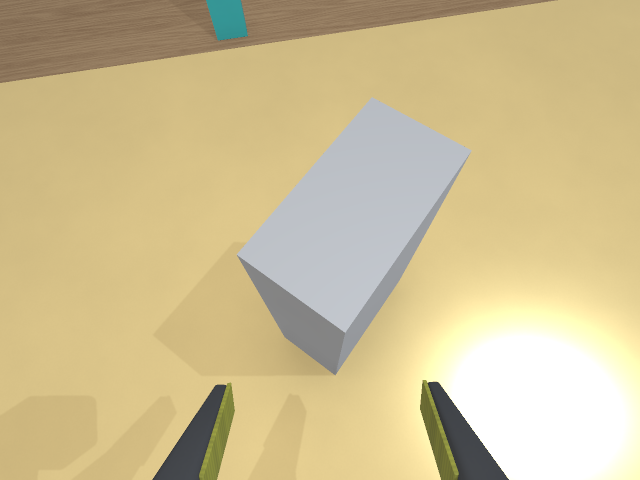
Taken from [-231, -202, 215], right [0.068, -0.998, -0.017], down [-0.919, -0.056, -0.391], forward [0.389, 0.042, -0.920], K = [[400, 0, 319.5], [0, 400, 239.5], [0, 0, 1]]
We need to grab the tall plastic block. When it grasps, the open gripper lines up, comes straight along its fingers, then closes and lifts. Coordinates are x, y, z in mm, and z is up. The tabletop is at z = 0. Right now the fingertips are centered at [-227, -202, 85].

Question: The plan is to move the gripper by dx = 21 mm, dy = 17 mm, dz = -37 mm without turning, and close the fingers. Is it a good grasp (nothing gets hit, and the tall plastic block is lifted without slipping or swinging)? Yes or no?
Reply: No
